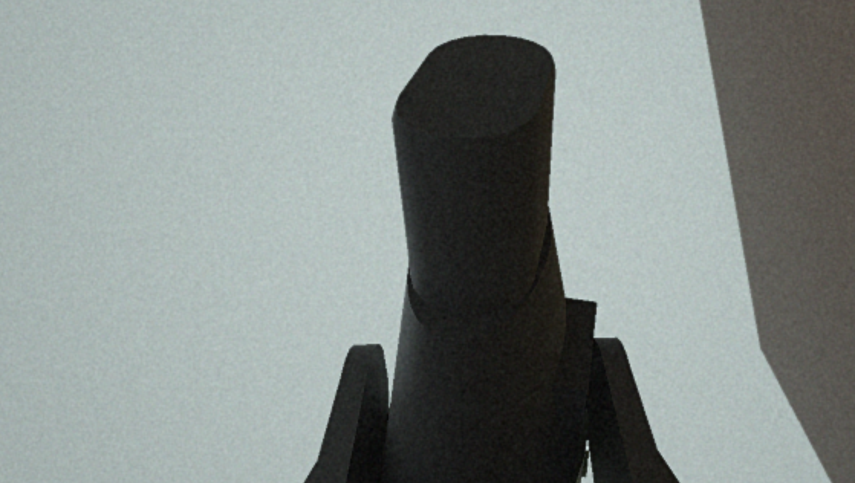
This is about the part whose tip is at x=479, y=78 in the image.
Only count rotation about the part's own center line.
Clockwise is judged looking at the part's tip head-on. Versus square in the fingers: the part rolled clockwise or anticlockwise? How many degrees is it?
clockwise, 13°
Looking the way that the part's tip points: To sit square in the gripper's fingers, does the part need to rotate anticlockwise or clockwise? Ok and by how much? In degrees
clockwise, 13°
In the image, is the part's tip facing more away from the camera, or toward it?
toward
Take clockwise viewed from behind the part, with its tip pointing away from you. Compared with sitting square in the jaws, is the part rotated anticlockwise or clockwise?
anticlockwise
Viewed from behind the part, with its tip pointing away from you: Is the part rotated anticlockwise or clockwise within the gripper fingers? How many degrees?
anticlockwise, 13°
